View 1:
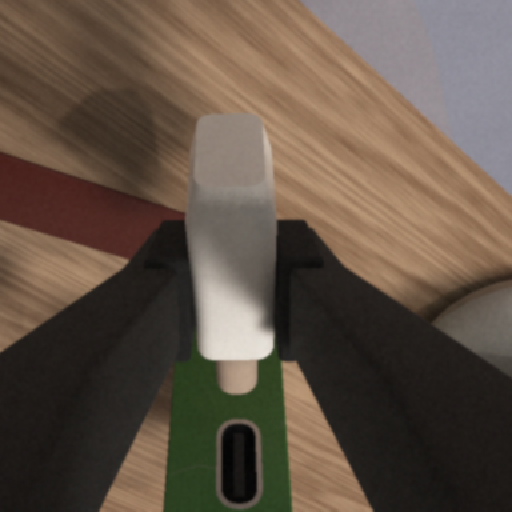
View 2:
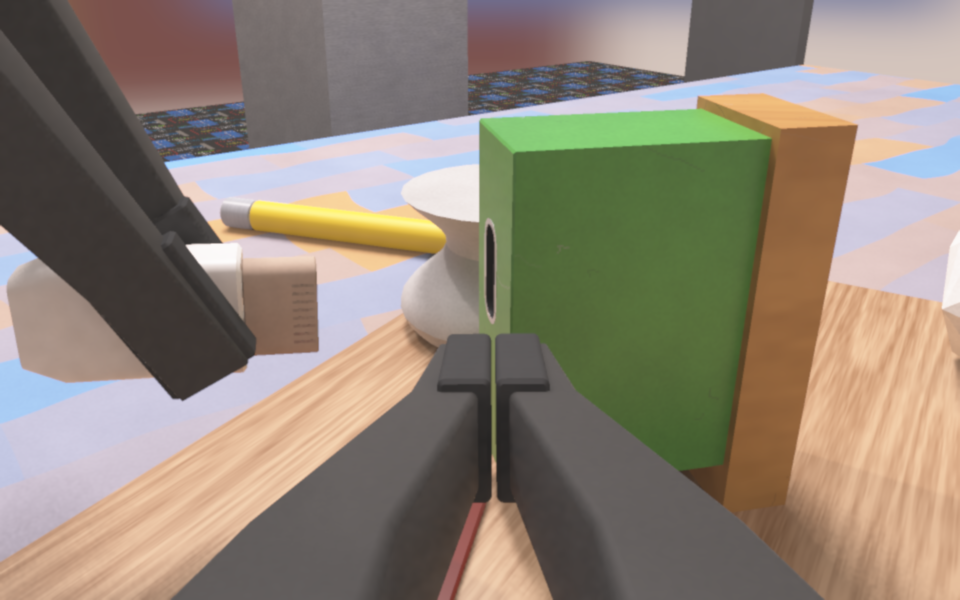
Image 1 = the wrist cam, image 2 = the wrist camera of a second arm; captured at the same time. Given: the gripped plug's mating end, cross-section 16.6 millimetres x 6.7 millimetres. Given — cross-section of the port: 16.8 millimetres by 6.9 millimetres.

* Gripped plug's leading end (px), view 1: (236, 352)
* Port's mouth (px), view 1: (239, 461)
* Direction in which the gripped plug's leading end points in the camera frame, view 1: [0.03, 0.74, 0.67]
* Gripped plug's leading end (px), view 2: (317, 304)
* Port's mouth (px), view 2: (490, 271)
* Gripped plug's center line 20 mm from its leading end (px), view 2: (190, 310)
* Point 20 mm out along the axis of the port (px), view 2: (373, 281)
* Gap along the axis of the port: 30 mm
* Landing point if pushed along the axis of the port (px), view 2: (490, 290)
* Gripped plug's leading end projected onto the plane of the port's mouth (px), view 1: (237, 445)
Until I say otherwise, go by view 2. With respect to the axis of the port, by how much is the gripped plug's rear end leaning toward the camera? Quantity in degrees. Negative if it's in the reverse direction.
+2
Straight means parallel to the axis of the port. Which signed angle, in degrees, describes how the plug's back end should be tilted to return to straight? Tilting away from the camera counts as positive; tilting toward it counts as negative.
+2°
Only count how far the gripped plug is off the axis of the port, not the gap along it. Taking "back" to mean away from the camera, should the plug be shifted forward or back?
forward
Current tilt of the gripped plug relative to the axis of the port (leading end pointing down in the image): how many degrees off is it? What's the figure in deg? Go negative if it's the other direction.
+2
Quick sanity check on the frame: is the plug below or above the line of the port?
Below
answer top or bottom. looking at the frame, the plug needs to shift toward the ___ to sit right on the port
top
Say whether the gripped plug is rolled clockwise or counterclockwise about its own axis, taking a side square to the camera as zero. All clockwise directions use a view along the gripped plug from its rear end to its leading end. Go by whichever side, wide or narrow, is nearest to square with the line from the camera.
Clockwise
